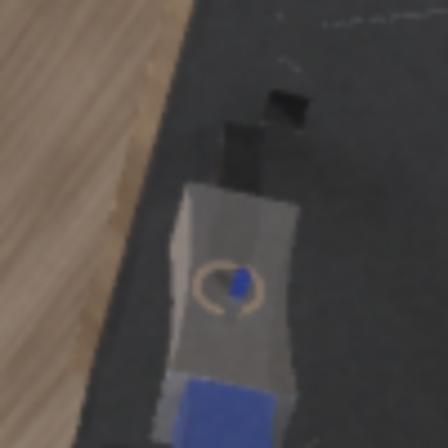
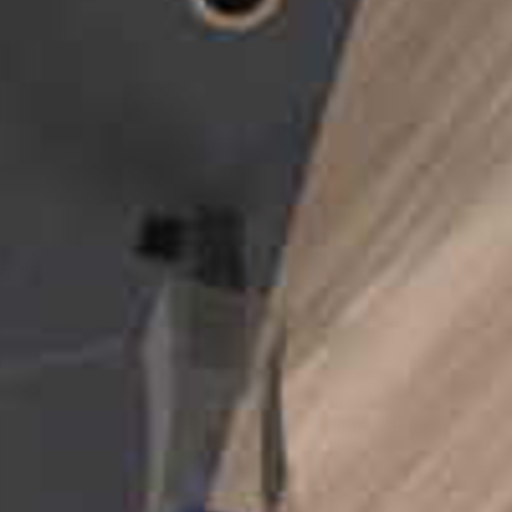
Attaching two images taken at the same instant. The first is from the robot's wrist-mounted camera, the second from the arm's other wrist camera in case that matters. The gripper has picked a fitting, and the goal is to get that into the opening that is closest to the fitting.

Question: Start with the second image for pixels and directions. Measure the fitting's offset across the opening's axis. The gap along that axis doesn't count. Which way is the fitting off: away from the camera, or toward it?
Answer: toward
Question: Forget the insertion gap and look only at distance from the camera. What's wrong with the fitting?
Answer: Too close to the camera.
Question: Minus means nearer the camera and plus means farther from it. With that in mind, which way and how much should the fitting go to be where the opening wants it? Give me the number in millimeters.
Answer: +1.7 mm
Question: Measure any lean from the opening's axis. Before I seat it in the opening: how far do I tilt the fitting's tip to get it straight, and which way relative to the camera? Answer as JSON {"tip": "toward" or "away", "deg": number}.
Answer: {"tip": "away", "deg": 6}
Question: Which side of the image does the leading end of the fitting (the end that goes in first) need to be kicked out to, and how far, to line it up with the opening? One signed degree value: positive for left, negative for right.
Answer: 5°
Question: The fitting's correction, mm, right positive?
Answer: -4.6 mm
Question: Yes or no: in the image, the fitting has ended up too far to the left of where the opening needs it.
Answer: No
